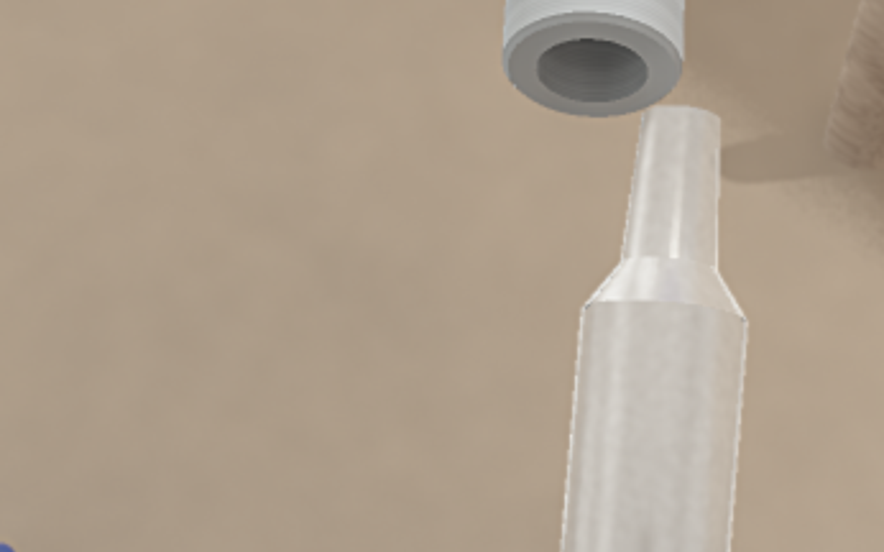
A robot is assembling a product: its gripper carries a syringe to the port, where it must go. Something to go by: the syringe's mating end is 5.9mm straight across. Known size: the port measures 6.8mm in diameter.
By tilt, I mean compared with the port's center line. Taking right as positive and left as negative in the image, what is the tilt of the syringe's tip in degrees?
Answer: 3°

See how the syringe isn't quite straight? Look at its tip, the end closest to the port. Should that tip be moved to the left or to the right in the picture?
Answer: Left

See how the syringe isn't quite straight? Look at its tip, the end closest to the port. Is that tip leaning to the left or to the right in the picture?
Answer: Right

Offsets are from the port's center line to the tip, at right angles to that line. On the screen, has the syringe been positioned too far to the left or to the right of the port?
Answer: It has been positioned too far to the right.

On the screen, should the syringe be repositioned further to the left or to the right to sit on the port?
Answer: It should be repositioned further to the left.

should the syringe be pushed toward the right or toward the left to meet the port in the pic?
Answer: toward the left

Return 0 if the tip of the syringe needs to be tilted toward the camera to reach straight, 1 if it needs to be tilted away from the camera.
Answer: 1
